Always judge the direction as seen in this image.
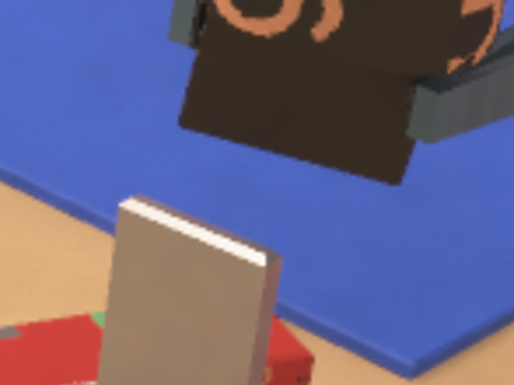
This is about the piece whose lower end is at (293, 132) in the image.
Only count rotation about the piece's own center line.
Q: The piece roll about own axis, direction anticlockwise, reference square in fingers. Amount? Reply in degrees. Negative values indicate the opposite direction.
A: 26
